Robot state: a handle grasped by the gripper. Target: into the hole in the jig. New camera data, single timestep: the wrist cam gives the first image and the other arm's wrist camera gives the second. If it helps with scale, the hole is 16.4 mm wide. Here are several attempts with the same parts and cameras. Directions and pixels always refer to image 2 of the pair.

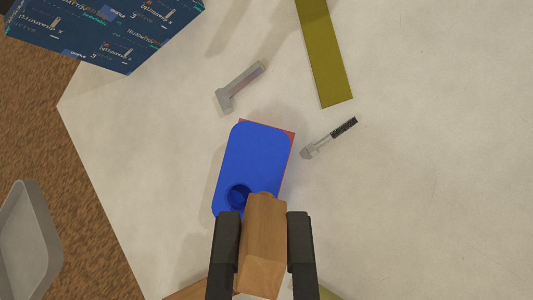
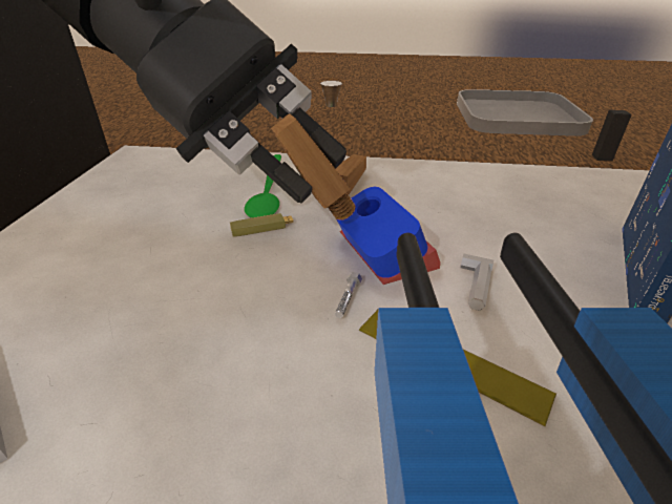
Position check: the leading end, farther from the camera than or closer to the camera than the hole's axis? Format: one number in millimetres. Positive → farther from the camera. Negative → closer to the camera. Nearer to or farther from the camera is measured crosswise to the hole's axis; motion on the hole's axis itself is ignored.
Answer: -5.9

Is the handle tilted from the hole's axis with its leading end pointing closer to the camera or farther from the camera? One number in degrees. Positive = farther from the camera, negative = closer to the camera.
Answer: -3

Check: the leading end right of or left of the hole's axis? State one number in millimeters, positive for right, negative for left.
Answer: -14.7

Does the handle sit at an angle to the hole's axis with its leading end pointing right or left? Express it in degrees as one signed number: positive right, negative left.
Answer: 7

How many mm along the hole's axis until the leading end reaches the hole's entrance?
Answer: 8.6 mm

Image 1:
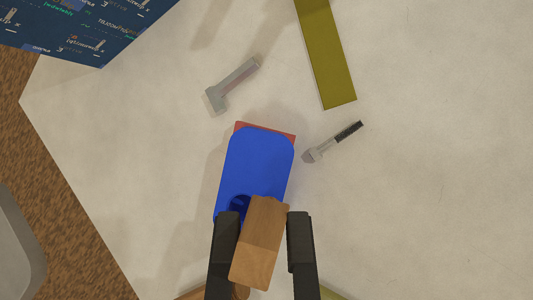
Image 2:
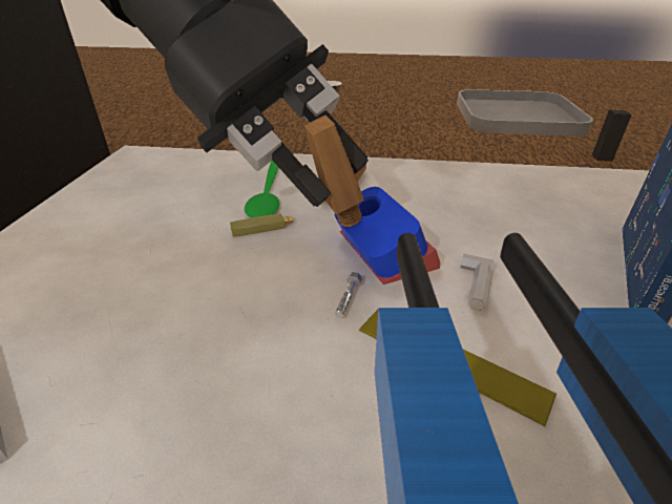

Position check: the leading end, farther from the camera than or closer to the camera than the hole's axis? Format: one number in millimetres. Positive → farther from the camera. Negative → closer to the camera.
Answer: -6.9

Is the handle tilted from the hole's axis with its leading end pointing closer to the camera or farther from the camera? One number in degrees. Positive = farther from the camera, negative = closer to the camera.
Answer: 3

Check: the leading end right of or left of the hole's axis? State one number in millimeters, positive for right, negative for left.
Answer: -13.8

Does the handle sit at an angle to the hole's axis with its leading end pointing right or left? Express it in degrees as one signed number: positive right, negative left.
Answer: -7

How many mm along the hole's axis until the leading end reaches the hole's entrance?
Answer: 2.2 mm

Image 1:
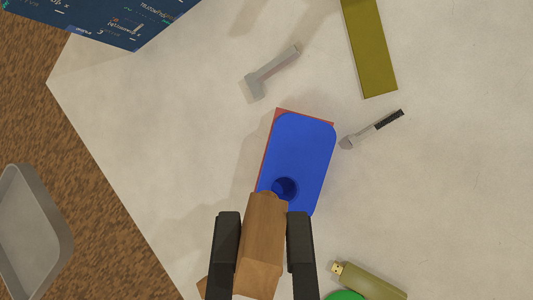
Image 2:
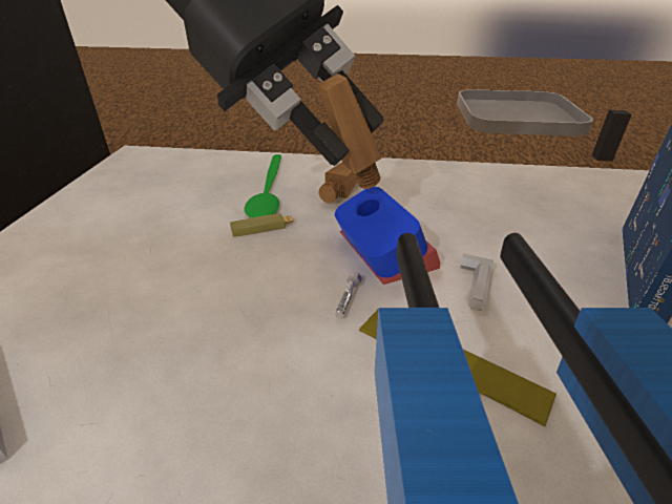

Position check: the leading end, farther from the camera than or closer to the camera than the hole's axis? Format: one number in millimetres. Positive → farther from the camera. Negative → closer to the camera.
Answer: 8.3

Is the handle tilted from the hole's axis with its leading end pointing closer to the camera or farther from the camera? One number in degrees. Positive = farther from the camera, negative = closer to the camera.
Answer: -1

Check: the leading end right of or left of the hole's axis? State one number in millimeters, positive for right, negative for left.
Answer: 8.0

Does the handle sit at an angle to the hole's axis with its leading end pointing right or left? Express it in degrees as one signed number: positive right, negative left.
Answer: -2

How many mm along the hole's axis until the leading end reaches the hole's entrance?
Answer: 11.5 mm

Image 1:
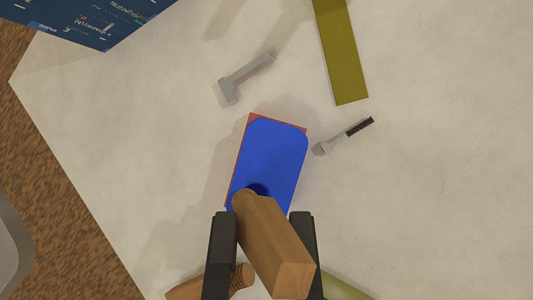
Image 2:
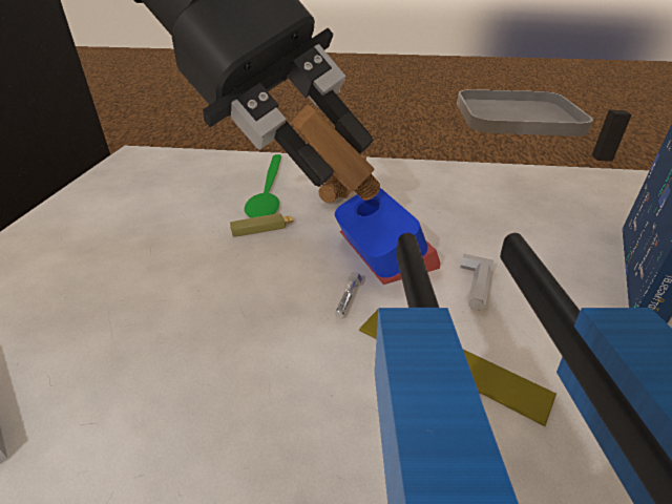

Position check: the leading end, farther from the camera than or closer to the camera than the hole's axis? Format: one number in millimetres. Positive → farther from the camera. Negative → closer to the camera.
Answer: 2.5

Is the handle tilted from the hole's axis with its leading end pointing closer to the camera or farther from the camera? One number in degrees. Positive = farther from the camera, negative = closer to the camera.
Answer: 4

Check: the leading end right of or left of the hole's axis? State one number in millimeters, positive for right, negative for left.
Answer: 6.0

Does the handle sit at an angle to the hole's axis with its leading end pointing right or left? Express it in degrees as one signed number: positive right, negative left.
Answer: 14

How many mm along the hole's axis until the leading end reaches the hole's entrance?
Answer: 8.7 mm
